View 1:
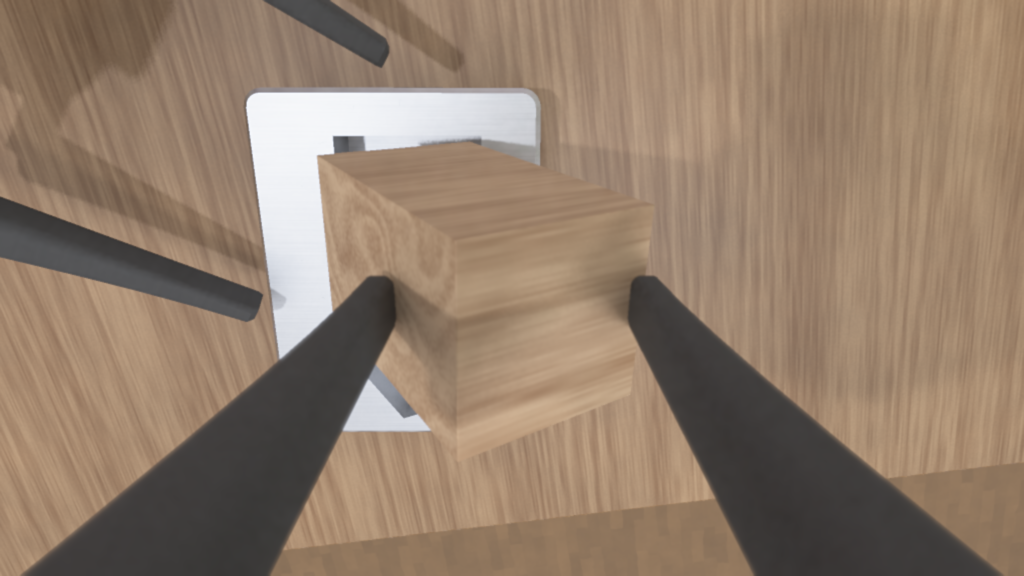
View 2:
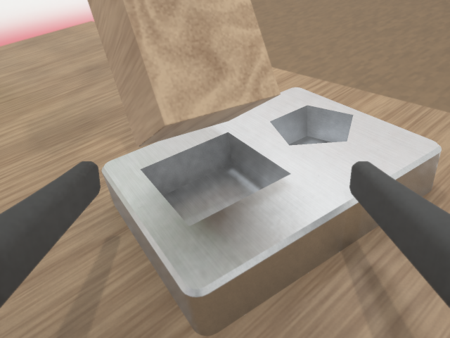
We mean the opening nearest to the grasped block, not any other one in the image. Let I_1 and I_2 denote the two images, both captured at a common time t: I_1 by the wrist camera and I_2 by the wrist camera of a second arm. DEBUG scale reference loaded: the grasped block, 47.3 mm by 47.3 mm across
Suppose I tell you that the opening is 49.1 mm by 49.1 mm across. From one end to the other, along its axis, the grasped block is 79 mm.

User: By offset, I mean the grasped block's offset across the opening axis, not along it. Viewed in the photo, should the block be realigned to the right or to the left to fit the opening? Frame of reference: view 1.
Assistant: Left

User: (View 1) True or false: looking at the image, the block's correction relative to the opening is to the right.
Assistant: False

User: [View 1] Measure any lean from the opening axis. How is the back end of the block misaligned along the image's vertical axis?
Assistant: Tilted down

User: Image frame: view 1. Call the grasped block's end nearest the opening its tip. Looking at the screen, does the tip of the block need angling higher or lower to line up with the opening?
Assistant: Lower

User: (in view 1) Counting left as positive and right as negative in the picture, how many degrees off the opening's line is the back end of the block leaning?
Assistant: -33°

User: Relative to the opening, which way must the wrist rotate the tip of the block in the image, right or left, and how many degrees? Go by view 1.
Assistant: Right, 33 degrees
